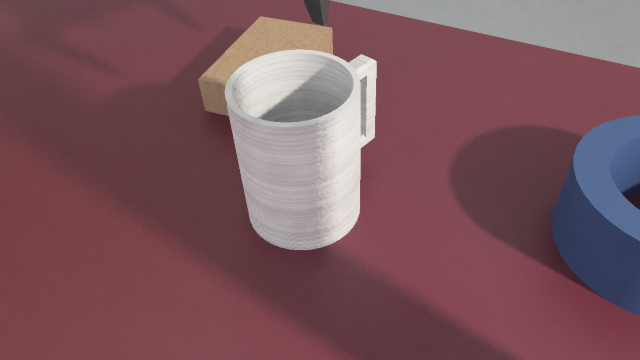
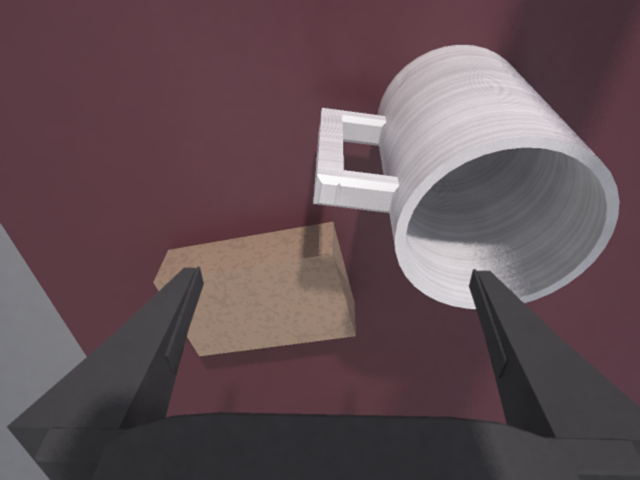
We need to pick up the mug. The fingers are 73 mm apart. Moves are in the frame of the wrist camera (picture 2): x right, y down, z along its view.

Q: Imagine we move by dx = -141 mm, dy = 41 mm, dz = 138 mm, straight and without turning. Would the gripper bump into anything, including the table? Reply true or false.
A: false

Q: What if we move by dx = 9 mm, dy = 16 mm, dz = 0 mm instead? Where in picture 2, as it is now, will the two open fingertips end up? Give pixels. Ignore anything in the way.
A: (233, 333) and (502, 337)

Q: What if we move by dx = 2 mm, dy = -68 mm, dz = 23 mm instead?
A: (226, 60) and (453, 58)

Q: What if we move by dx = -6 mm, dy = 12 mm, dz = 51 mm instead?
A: (221, 295) and (411, 297)

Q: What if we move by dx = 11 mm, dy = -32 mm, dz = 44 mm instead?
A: (261, 178) and (460, 179)

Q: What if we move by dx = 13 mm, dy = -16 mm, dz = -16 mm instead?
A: (239, 213) and (549, 215)

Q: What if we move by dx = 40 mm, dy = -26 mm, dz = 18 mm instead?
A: (344, 186) and (581, 186)

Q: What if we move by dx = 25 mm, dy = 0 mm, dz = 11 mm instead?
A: (295, 272) and (544, 274)
